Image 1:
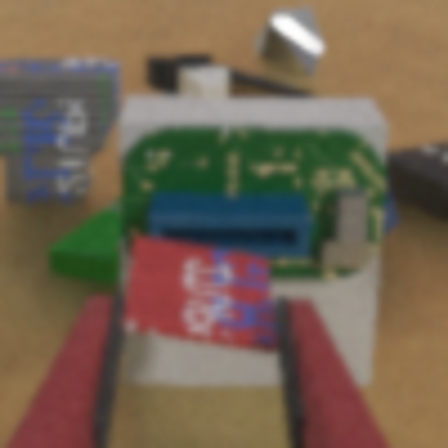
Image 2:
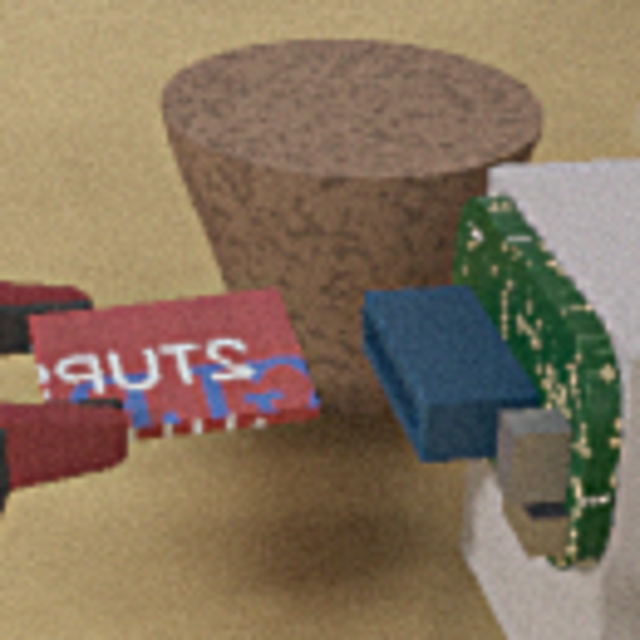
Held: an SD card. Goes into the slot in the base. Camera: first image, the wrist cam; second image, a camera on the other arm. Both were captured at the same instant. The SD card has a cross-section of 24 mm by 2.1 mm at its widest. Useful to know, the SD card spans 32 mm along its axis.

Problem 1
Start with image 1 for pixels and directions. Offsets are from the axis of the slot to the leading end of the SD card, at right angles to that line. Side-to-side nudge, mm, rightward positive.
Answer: 5.5 mm
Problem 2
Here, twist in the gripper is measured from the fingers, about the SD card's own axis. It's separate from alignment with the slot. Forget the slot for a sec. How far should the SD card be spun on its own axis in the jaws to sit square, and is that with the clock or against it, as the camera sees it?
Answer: 10 degrees against the clock
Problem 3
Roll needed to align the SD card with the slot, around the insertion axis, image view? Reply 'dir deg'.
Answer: ccw 10
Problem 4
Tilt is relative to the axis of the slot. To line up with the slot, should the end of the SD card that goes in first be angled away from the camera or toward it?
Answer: away
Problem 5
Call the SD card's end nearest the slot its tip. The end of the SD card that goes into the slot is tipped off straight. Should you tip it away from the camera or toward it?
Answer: away
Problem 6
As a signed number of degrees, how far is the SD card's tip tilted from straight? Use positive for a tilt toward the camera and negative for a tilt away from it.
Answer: +3°
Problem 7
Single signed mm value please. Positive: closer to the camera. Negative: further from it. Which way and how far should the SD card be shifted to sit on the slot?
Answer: -1.4
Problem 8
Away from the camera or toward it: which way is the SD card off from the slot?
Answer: toward
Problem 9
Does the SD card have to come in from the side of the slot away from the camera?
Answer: No
